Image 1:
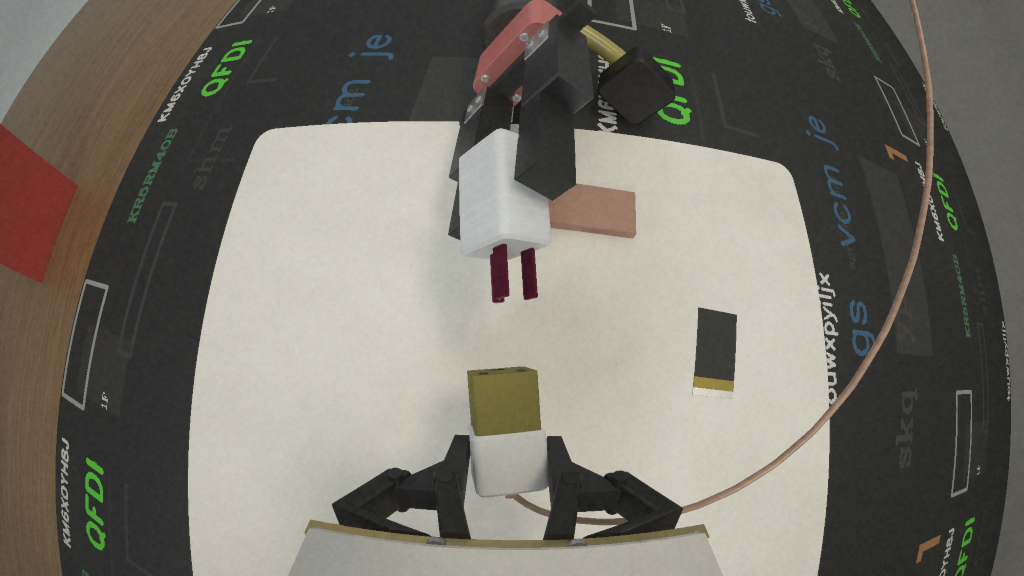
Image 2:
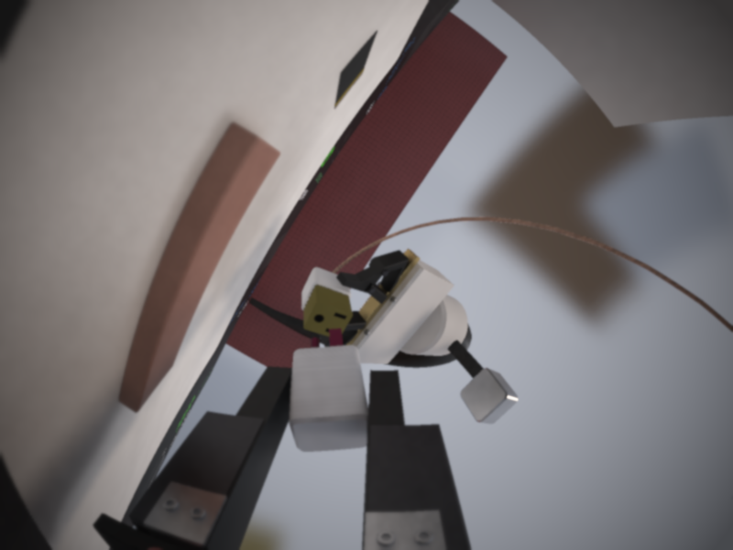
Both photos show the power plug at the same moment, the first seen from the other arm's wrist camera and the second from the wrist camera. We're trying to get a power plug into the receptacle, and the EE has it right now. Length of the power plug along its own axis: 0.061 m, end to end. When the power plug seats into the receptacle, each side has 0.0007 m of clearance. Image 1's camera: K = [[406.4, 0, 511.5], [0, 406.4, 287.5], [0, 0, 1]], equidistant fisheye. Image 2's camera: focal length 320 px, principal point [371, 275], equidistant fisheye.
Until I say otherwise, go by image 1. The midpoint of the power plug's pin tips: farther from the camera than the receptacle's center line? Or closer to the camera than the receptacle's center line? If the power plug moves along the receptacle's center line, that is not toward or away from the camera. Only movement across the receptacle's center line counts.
Farther
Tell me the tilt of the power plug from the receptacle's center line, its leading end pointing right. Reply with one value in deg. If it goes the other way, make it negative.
-1
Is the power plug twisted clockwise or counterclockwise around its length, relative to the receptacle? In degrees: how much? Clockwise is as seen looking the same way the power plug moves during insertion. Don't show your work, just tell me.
Counterclockwise, 28°
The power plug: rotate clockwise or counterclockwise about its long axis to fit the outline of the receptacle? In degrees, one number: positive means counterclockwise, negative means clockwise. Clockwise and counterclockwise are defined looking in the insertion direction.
-28
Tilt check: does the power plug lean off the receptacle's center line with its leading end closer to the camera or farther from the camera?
Closer
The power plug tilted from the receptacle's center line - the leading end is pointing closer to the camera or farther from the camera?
Closer
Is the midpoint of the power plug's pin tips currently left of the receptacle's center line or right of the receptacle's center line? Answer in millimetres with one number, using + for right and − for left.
4.5
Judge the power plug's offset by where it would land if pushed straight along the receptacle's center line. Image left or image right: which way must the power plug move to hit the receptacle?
Image left
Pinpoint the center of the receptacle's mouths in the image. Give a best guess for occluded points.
[500, 370]
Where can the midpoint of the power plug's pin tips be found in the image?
[508, 300]
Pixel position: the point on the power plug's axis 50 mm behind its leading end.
[501, 172]
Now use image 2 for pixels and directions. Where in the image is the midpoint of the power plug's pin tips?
[326, 339]
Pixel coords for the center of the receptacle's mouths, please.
[328, 321]
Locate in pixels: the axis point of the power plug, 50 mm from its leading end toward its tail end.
[330, 415]
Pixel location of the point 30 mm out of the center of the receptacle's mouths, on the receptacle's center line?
[331, 356]
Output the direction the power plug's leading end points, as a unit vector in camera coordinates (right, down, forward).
[-0.14, -0.46, 0.88]
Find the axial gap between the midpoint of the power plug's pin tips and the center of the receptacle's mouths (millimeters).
24.5 mm
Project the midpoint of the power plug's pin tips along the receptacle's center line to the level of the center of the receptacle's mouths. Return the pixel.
[323, 312]
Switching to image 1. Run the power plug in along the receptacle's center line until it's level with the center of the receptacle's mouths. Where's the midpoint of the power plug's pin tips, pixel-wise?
[512, 368]
